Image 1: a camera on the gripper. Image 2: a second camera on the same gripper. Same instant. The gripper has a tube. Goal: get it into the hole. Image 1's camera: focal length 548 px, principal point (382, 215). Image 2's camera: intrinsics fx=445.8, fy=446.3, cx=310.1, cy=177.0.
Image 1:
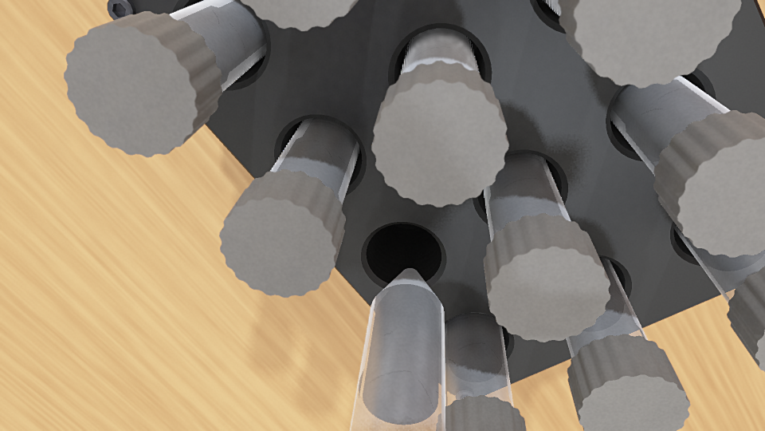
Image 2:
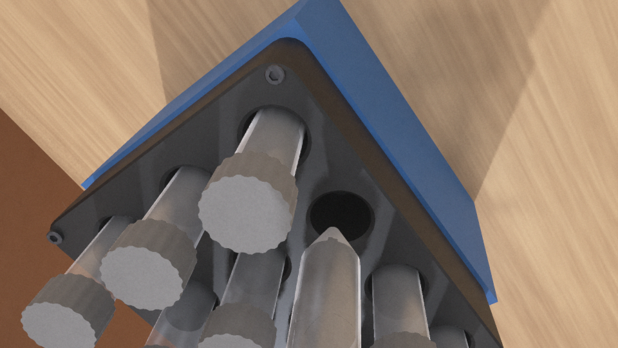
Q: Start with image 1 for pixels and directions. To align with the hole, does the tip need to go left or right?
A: Left

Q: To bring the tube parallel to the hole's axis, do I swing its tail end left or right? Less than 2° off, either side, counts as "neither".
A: neither

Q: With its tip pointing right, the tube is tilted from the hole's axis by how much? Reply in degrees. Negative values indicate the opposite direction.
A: 0

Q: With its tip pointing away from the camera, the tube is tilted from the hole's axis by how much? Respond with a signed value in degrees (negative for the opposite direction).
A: 0
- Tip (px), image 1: (410, 274)
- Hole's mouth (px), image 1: (403, 258)
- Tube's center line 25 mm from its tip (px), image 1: (405, 331)
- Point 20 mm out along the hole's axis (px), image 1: (399, 299)
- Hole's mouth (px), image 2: (340, 220)
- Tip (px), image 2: (332, 232)
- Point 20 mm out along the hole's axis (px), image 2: (338, 253)
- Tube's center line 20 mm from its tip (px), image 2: (329, 268)
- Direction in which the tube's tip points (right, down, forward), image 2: [0.09, -0.49, 0.87]
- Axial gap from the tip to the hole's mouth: 8.1 mm
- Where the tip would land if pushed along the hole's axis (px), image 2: (333, 219)
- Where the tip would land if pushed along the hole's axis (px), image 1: (411, 259)
